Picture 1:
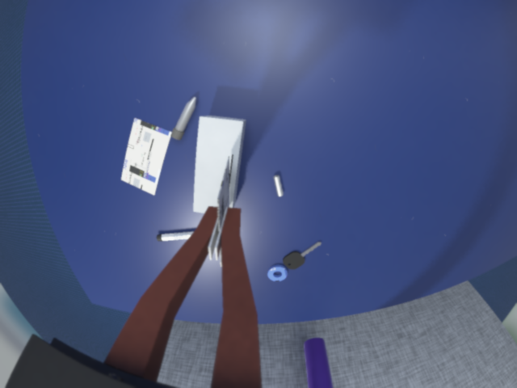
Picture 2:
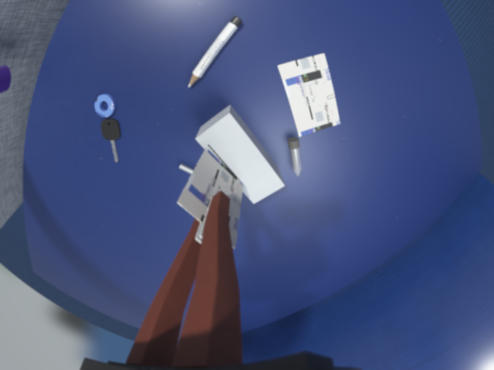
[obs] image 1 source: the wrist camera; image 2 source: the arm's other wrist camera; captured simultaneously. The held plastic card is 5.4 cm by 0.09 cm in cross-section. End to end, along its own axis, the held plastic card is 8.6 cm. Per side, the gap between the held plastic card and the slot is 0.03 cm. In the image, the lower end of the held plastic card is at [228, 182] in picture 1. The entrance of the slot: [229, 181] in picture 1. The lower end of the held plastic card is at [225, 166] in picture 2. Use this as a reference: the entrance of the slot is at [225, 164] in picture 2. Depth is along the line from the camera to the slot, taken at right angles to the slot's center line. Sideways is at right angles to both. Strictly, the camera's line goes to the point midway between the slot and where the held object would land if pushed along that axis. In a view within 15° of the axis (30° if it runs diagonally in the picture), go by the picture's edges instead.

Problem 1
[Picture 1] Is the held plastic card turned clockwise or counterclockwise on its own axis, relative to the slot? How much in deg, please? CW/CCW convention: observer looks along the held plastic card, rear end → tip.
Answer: counterclockwise, 5°
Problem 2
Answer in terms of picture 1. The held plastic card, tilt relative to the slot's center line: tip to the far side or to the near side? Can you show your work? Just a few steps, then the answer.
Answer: Tip at [228, 182]
50 mm back along its center line: [224, 208]
If it were straight, that would be at [219, 203]
The difference has a component of 2.3 px to the far side
At about 1.16 px/mm, that's 2.3 / 1.16 = 2.0 mm
Its rear end leans asin(2.0 / 50) = 2° that way, so its tip points to the near side
Answer: near side
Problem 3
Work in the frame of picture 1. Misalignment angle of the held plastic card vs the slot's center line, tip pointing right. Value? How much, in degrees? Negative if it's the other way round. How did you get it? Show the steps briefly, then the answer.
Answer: Tip at [228, 182]
50 mm back along its center line: [224, 208]
If it were straight, that would be at [219, 203]
The difference has a component of 6.2 px right
At about 1.3 px/mm, that's 6.2 / 1.3 = 4.8 mm
Its rear end leans asin(4.8 / 50) = 6° that way, so its tip points left
Answer: -6
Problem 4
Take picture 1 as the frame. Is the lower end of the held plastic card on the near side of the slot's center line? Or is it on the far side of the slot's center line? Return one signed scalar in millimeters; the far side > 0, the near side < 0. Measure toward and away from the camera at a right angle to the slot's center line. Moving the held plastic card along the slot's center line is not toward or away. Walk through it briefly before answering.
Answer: Picture 1: tip at [228, 182], slot at [229, 181]
Picture 2: tip at [225, 166], slot at [225, 164]
Let g be the gap along the axis, d the offset away from picture 1's camera, and s the offset to the right in picture 1
s ≈ 0.0 mm
In picture 1 it looks 1.4 mm out along the axis: 0.35 g + 0.94 d = 1.4
In picture 2 it looks 2.0 mm out along the axis: 0.47 g - 0.8 d + 0.37 s = 2.0
Solving: g = 4.2 mm, d = -0.1 mm
Answer: -0.1
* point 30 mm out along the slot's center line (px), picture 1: [224, 192]
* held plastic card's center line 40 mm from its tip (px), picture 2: [218, 189]
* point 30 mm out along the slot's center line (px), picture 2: [224, 180]
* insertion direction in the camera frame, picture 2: [-0.03, -0.55, 0.84]
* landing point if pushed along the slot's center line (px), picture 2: [225, 164]
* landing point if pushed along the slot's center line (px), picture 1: [229, 181]
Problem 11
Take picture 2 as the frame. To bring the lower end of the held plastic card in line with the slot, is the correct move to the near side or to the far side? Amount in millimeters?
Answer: near side, 0.1 mm
